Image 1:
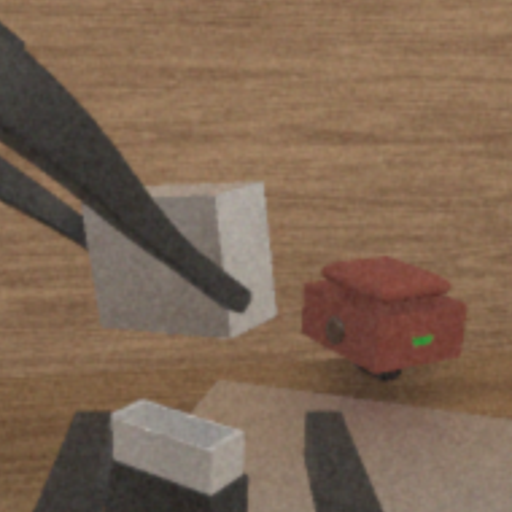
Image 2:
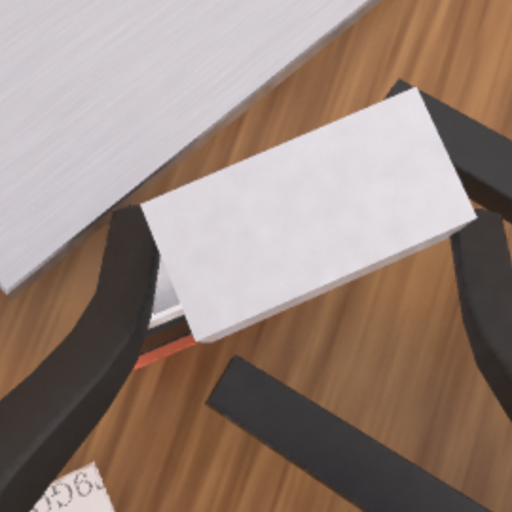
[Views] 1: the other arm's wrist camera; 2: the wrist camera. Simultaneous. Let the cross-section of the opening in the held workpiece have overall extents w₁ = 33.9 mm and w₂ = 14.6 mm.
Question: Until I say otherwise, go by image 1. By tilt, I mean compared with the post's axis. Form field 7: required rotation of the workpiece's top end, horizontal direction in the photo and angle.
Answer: Right, 8°
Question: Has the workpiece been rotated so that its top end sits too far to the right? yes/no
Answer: no
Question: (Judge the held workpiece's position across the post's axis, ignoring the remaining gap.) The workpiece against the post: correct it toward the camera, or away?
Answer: away
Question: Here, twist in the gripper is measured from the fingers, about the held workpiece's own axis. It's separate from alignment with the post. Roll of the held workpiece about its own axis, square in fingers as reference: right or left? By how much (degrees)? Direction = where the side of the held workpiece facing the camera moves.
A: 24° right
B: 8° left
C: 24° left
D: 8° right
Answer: A
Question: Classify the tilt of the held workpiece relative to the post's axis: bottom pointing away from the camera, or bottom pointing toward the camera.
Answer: Toward
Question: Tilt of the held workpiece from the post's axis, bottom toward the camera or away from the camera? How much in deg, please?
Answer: Toward, 4°
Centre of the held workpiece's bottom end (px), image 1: (187, 322)
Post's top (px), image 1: (174, 423)
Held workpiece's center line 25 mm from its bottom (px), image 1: (172, 213)
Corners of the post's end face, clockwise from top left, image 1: (106, 416), (141, 399), (244, 432), (211, 451)
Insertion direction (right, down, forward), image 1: [-0.02, 0.93, 0.38]
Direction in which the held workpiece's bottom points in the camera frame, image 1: [0.11, 0.94, 0.32]
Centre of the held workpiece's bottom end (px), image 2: (306, 233)
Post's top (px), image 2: (220, 248)
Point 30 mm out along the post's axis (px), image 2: (234, 215)
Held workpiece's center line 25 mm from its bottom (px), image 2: (308, 215)
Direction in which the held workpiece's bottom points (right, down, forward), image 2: [-0.01, 0.22, 0.98]
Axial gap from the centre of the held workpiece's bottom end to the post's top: 0.0303 m
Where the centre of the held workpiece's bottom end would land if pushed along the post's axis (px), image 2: (282, 264)
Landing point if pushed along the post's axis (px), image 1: (186, 442)
